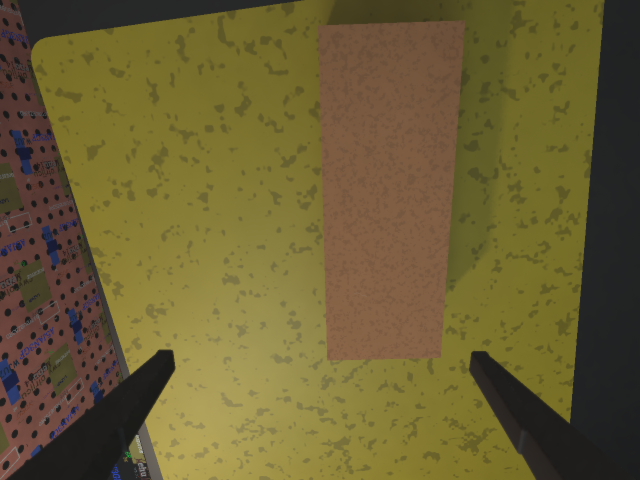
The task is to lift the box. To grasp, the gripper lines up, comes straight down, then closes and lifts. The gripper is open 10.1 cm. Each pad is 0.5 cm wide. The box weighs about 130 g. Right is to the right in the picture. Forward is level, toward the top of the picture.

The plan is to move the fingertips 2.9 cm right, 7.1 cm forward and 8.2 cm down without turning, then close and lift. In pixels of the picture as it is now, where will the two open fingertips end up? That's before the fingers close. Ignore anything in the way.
[278, 138] and [484, 138]

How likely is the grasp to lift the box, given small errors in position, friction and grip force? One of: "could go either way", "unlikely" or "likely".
likely
